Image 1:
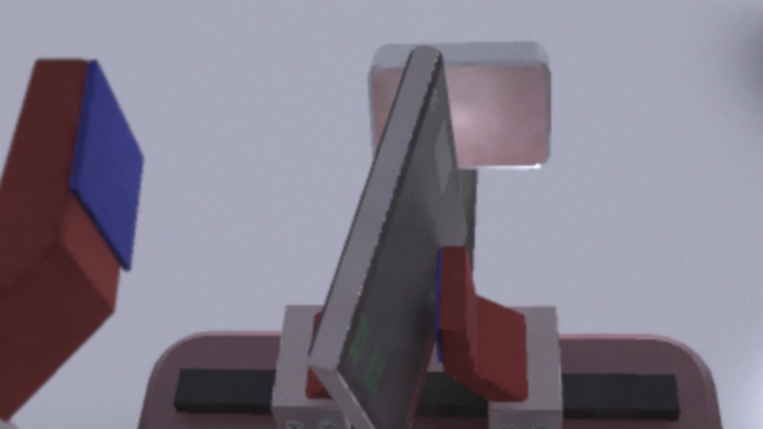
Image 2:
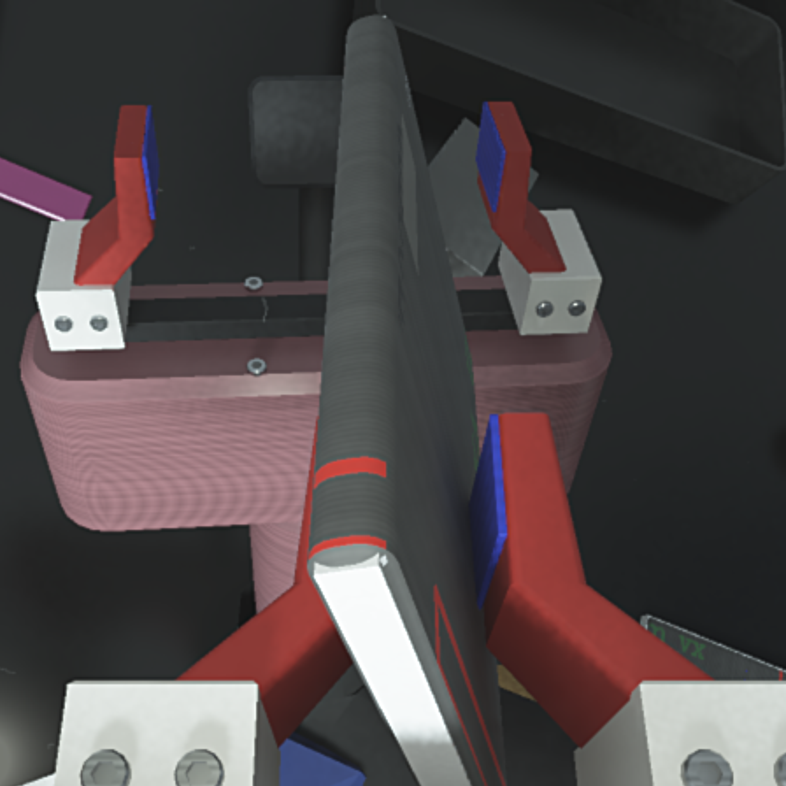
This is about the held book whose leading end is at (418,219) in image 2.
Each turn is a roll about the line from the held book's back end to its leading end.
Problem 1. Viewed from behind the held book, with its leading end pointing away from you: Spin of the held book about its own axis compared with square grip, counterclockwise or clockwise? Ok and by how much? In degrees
Counterclockwise, 15°
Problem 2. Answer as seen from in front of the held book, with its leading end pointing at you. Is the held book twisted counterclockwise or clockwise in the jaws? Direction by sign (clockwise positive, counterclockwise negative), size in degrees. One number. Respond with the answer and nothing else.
15
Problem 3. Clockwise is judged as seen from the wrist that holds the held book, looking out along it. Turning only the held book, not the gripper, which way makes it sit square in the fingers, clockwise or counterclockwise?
Clockwise
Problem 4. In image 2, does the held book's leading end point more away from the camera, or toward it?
Away
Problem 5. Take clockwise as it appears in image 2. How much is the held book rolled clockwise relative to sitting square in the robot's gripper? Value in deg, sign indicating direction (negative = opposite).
-15
